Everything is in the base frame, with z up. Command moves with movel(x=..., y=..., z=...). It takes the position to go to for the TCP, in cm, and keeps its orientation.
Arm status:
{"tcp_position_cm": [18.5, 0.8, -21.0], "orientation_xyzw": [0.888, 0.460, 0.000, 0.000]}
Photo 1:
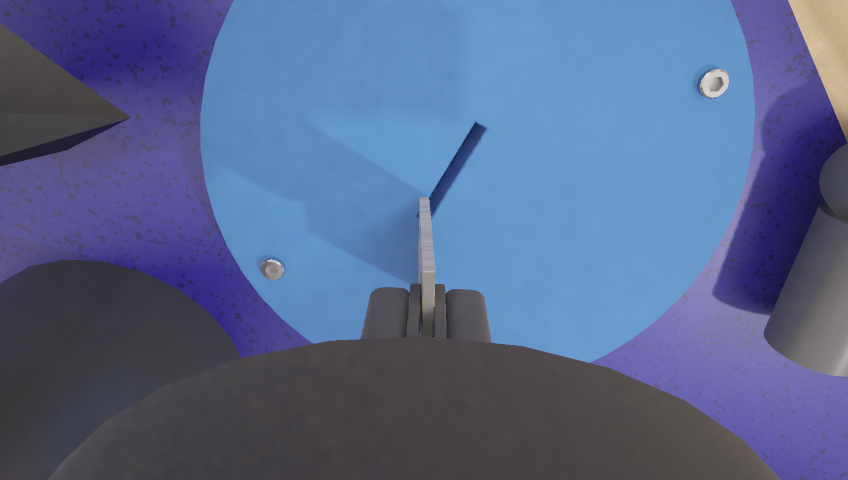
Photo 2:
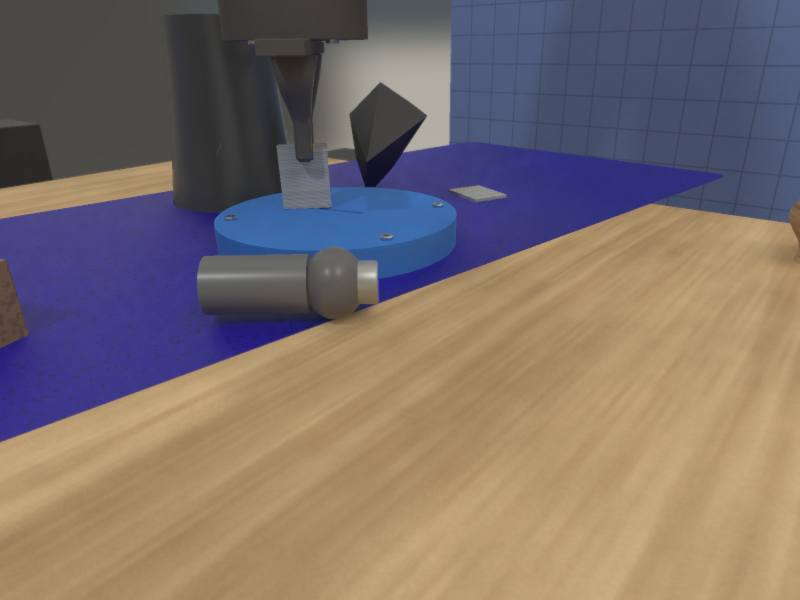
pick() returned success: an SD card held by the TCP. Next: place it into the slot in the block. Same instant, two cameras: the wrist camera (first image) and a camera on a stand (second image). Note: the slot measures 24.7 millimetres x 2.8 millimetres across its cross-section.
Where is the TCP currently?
[18.5, 0.8, -21.0]
